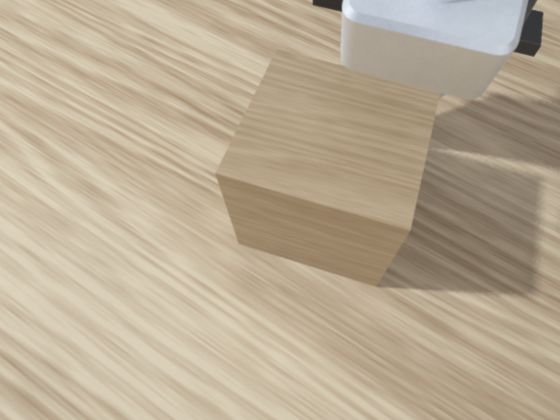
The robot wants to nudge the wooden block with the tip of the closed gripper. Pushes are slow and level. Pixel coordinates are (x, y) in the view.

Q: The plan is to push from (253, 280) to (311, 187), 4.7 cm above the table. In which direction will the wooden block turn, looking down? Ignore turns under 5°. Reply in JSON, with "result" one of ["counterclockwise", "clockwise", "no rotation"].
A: {"result": "no rotation"}
